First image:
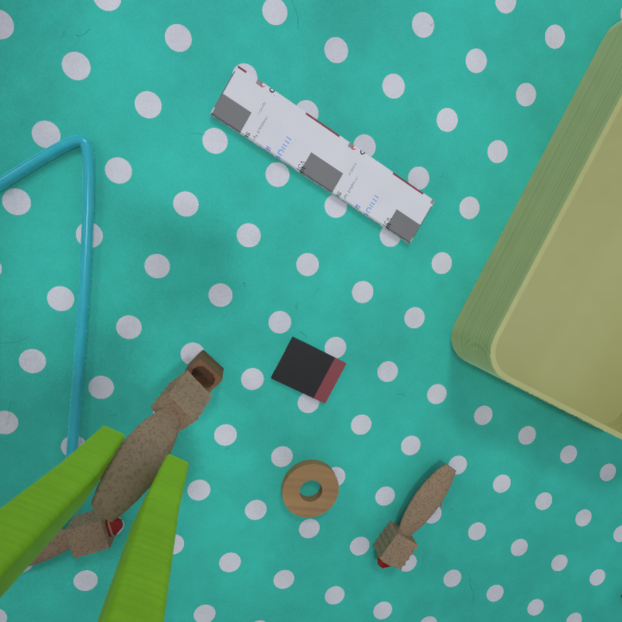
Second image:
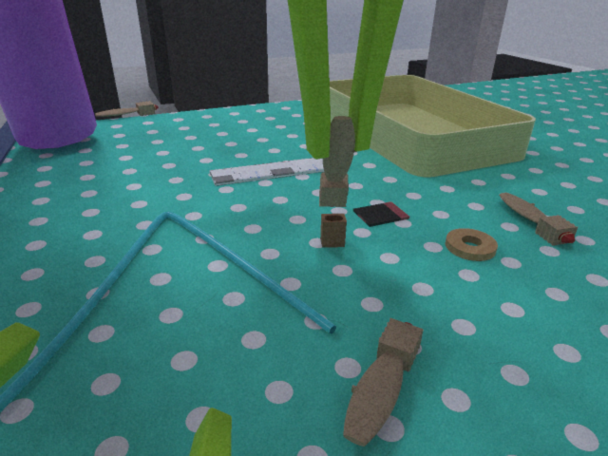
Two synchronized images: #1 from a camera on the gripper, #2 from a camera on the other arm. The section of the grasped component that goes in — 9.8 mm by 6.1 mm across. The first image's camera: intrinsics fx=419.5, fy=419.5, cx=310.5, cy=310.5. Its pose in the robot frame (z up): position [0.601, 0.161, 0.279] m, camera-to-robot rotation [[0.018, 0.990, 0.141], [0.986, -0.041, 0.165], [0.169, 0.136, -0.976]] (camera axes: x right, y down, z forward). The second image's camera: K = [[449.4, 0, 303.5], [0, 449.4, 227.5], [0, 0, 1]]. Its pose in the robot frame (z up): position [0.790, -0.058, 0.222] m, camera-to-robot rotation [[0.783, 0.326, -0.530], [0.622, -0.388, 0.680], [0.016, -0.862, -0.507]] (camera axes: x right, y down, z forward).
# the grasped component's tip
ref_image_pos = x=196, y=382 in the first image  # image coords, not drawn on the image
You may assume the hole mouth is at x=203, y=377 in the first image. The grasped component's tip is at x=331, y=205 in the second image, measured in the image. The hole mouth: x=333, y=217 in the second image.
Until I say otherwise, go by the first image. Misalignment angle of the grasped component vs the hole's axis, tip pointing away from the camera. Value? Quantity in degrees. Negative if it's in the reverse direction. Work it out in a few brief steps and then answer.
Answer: Tip at x=196, y=382
50 mm back along its center line: x=134, y=466
If it were straight, that would be at x=181, y=429
The difference has a component of 53.4 px away from the camera
At about 2.99 px/mm, that's 53.4 / 2.99 = 17.9 mm
Its back end leans asin(17.9 / 50) = 21° that way, so its tip points towards the camera
Answer: -21
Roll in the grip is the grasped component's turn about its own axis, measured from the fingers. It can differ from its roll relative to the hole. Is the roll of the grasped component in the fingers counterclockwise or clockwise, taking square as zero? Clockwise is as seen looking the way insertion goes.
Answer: Clockwise
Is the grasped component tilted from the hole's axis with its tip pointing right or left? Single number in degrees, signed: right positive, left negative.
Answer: 12
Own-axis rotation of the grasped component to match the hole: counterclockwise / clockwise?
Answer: Counterclockwise
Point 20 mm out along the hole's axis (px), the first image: x=199, y=391
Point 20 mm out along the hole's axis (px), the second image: x=335, y=188
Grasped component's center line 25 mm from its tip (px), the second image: x=335, y=177
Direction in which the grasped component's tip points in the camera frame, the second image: [-0.03, 0.57, 0.82]
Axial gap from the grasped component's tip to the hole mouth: 9.1 mm
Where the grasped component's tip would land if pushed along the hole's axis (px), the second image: x=331, y=218
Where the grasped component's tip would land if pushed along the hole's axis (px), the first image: x=198, y=375
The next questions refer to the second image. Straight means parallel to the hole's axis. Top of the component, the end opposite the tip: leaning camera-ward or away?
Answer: Camera-ward
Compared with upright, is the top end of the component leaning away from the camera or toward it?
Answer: toward
